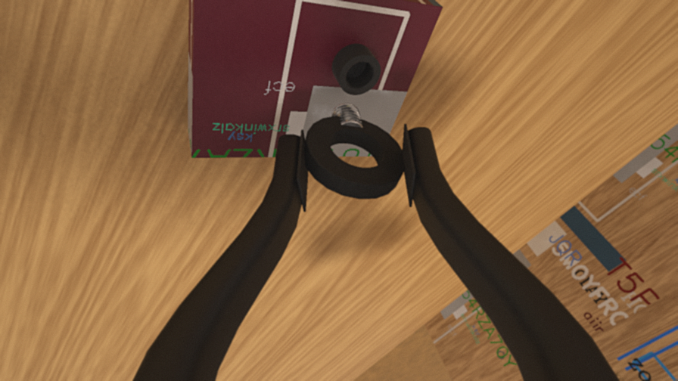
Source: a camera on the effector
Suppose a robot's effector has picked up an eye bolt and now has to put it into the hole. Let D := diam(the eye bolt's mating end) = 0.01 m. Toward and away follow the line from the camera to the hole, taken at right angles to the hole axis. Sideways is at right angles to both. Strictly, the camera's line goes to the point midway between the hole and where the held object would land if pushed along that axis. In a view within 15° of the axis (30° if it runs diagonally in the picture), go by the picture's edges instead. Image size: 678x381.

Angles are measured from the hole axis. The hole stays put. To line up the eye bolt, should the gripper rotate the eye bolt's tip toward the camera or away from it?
Rotate the tip 5° toward the camera.
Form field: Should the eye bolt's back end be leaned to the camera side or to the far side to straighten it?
The back end should be leaned 5° to the far side.
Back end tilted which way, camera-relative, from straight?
Toward the camera.
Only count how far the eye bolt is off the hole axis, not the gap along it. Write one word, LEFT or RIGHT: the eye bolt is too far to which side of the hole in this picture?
LEFT
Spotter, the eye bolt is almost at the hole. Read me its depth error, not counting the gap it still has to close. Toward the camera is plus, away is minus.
-3.2 mm
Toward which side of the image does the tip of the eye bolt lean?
Right
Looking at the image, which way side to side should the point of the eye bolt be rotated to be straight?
Left
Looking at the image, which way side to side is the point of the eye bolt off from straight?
Right
